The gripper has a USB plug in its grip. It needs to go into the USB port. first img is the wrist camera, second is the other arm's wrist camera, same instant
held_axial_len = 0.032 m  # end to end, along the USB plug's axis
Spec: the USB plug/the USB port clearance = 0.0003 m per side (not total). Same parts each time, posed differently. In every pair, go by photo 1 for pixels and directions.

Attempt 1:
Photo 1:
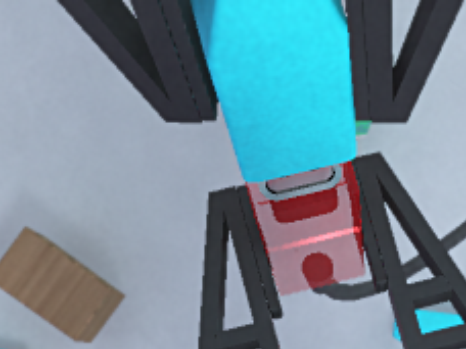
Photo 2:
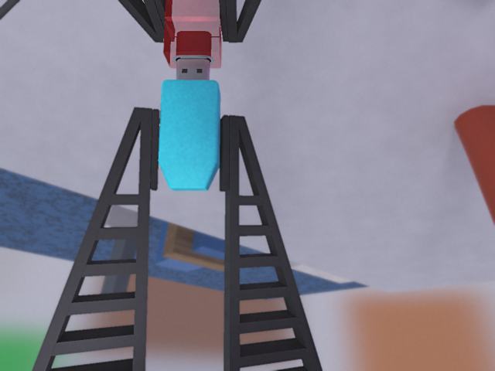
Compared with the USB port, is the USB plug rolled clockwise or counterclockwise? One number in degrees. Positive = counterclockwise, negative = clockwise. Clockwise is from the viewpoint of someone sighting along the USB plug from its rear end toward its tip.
0
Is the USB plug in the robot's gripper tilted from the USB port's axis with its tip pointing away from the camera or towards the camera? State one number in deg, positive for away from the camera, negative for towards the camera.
0
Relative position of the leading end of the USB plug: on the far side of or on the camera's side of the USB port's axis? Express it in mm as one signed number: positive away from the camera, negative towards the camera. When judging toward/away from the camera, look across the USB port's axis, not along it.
0.0
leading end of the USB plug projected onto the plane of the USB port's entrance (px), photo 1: (300, 178)

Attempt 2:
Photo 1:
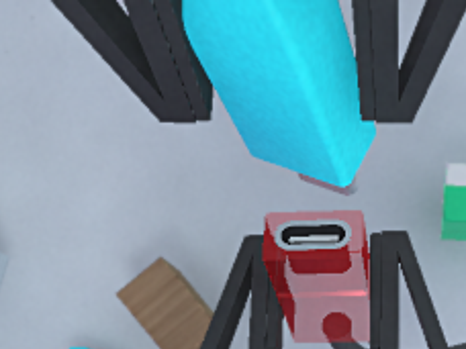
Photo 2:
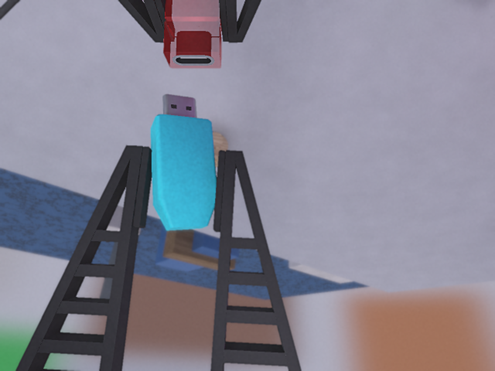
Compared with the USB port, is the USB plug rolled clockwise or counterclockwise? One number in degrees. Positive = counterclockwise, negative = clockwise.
-26
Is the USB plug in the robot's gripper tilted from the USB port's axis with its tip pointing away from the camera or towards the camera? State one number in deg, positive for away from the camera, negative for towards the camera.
4
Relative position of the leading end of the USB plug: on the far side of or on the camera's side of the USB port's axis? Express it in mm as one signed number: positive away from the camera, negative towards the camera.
0.2
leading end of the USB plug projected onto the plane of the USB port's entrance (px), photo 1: (338, 227)

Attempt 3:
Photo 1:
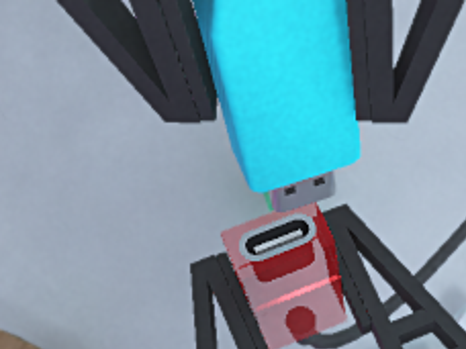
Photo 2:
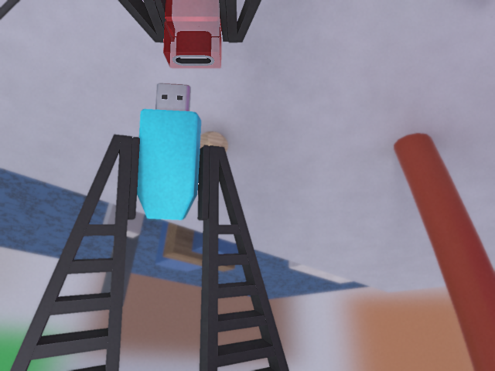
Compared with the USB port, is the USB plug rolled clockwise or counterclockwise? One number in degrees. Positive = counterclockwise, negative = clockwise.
-1
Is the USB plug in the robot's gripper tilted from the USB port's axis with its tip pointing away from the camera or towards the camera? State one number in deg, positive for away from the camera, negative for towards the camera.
-9
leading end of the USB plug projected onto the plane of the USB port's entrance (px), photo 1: (311, 231)

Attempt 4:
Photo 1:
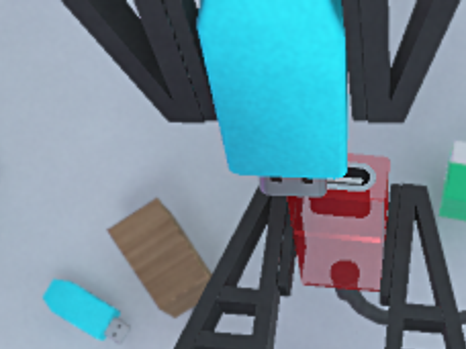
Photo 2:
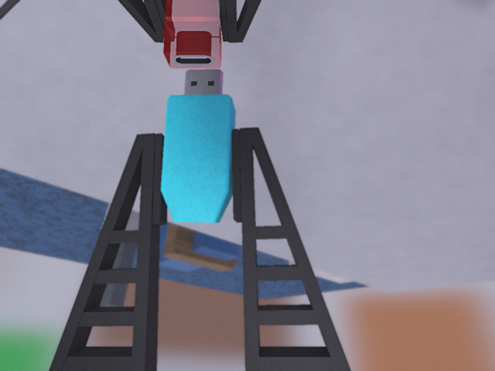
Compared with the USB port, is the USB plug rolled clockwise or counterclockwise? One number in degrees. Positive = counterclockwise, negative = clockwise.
5
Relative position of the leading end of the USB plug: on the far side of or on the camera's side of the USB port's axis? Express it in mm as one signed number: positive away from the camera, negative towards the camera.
-7.9
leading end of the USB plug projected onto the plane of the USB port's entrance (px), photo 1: (299, 228)

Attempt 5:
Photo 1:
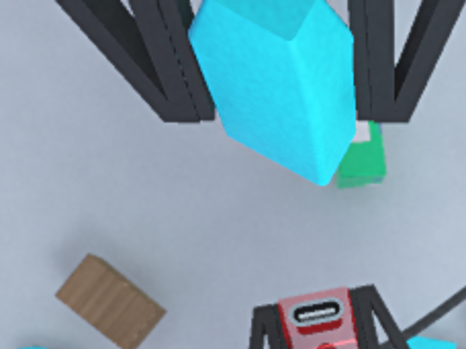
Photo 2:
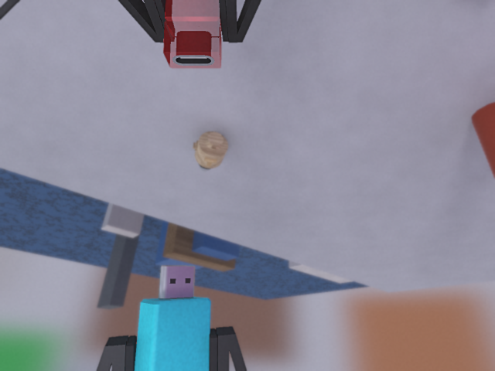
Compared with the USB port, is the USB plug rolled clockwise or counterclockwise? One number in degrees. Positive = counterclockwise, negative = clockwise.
-40
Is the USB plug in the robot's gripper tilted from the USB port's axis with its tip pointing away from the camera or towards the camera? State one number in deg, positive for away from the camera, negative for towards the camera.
8
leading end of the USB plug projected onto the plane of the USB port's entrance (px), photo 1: (327, 309)
